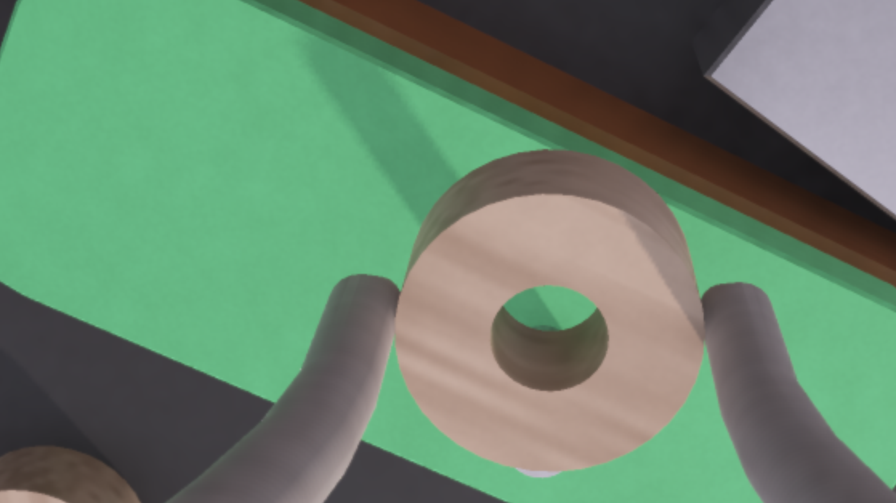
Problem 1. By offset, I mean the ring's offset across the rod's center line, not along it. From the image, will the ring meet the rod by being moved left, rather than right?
Yes

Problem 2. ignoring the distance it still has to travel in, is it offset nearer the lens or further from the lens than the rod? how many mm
nearer the lens, 21.6 mm
